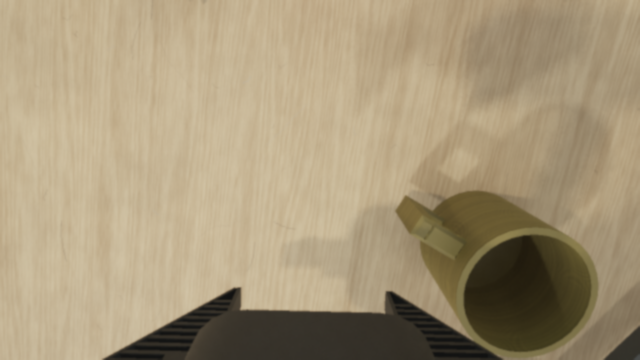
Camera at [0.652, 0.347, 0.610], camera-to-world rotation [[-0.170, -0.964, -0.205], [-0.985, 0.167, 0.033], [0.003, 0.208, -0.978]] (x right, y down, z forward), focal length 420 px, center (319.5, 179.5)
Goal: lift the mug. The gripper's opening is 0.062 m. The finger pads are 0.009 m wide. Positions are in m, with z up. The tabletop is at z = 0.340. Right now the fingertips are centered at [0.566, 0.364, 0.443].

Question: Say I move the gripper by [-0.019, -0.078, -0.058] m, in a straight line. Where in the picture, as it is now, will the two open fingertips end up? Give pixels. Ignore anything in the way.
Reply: [400, 256] and [509, 259]

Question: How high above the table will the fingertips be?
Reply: 0.045 m

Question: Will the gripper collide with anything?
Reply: Yes.

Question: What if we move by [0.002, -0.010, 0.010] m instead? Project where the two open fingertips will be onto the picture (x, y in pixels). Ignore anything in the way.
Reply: [260, 299] and [411, 303]

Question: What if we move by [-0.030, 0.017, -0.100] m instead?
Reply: [251, 269] and [342, 272]

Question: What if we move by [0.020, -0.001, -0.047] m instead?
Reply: [251, 220] and [368, 223]

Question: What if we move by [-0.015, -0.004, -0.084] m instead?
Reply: [276, 253] and [373, 255]
